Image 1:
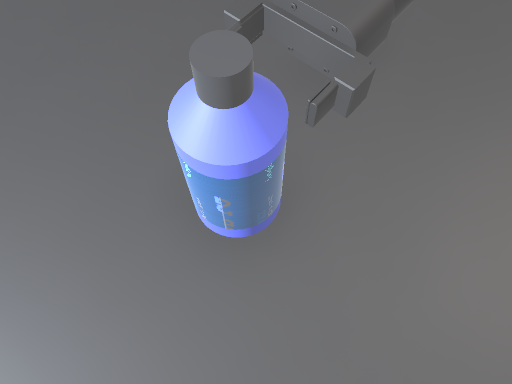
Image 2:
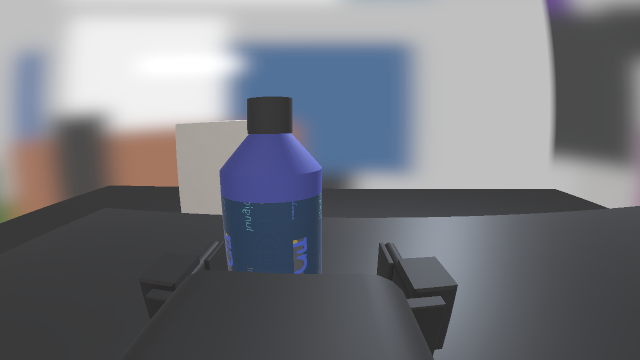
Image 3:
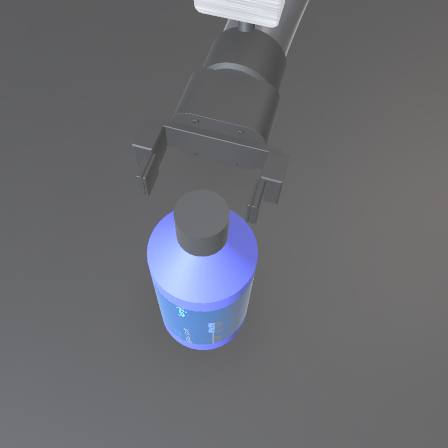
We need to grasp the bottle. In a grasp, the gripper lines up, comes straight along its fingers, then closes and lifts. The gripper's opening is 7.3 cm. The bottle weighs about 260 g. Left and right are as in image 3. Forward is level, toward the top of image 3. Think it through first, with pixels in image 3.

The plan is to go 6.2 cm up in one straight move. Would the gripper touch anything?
Path of the gripper's tip: (196, 200) to (193, 145)
Height above the table: 6.0 cm to 12.3 cm
Nothing is in the way.
Answer: No.
